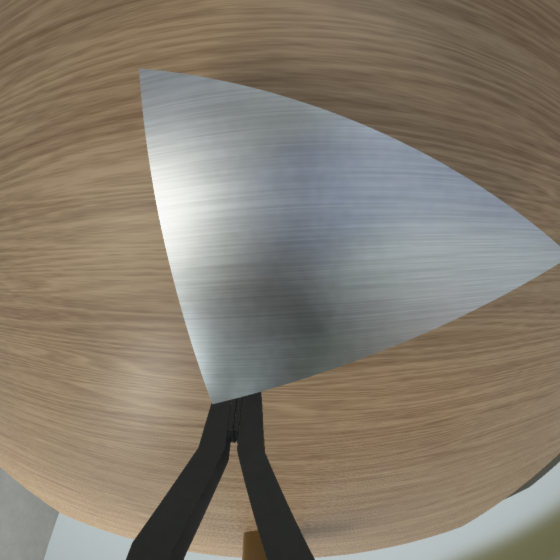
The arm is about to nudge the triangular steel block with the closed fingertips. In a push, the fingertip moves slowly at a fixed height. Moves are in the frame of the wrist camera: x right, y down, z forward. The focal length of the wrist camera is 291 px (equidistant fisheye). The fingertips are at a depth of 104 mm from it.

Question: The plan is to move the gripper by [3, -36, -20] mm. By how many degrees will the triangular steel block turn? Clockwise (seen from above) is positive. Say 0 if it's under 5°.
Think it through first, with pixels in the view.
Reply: The push goes from [239, 396] to [238, 307].
In the view, it goes mostly up.
The center of mass is at [333, 234]. Projected to the push's height, it's at [329, 225].
The push's line passes left of the center of mass.
Pushing up, left of the center of mass, turns it clockwise.
Answer: 15
